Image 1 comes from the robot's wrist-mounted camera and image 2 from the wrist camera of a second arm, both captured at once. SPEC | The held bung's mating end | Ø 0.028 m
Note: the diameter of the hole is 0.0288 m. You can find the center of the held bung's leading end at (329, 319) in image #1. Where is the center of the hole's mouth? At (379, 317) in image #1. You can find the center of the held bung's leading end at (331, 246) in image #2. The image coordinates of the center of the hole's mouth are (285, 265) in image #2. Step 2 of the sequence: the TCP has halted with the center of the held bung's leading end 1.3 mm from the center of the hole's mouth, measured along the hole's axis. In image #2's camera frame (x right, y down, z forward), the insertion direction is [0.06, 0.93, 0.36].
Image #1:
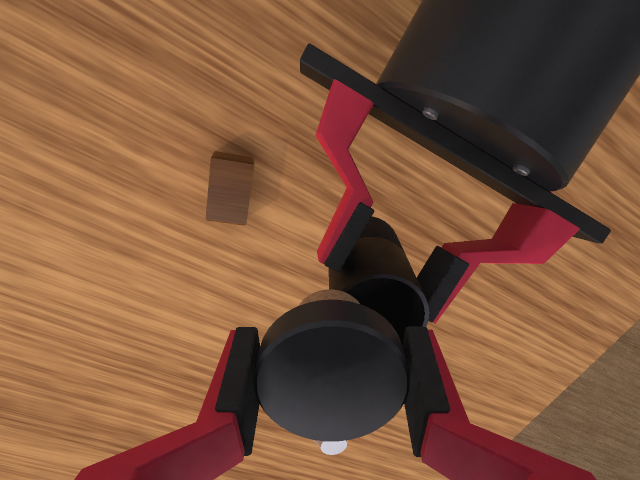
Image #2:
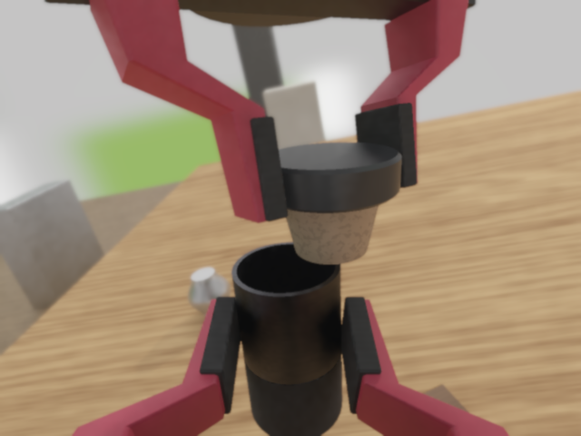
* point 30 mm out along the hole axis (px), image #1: (396, 387)
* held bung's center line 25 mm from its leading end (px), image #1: (331, 376)
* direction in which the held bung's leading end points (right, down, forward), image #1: [0.00, -0.40, 0.92]
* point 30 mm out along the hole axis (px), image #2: (278, 163)
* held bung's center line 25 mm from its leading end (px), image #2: (329, 167)
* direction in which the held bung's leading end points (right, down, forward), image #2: [0.06, 0.93, 0.36]
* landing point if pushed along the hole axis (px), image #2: (331, 250)
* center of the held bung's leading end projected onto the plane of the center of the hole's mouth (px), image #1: (329, 317)
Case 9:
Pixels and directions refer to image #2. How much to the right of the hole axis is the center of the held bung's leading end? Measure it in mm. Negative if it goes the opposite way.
13.8
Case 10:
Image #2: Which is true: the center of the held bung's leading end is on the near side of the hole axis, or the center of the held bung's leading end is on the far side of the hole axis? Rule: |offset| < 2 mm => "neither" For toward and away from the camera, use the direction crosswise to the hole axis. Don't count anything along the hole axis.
far side
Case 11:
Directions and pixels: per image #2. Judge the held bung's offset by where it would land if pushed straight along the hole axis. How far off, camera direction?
8.1 mm too far from the camera.
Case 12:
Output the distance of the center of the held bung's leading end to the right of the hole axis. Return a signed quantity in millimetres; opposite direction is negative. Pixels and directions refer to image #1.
-15.8
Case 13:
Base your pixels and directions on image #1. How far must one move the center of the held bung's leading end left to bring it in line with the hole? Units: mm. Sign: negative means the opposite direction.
-15.8
